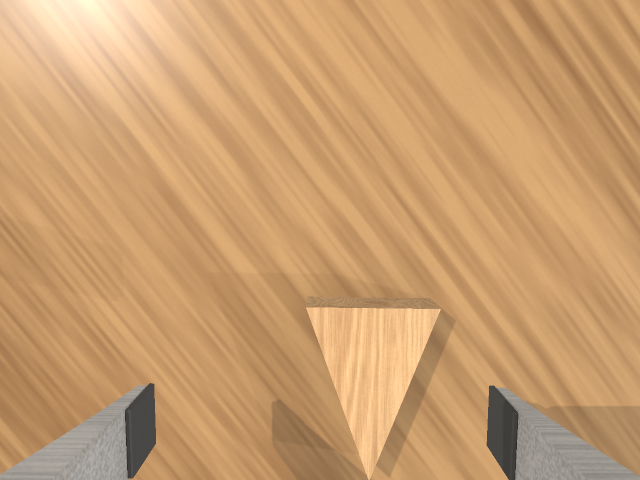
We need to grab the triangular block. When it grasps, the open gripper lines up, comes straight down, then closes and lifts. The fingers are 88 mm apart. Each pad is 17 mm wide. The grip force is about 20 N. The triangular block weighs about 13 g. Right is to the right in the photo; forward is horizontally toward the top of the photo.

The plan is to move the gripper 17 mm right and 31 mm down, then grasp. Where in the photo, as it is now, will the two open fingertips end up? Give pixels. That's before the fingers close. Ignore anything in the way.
(239, 368) and (506, 370)

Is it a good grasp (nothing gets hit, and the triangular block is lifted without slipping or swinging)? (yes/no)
no
